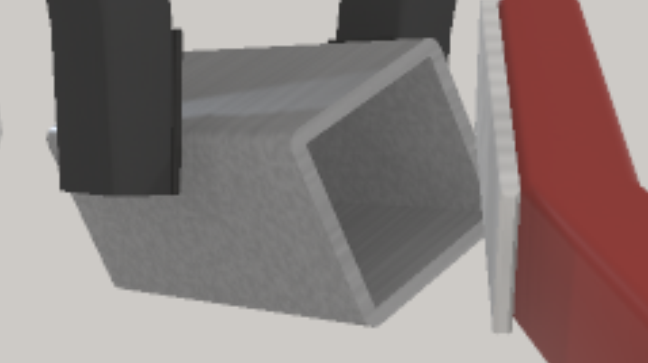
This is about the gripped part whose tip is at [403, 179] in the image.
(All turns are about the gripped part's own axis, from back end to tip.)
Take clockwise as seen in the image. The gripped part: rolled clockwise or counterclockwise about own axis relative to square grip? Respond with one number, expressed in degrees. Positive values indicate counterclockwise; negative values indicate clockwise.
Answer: 28.5
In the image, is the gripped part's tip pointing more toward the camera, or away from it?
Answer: toward
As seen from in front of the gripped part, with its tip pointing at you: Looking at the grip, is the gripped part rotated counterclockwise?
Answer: yes
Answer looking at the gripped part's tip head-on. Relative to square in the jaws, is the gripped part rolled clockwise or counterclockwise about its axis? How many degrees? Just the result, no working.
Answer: counterclockwise, 28.5°
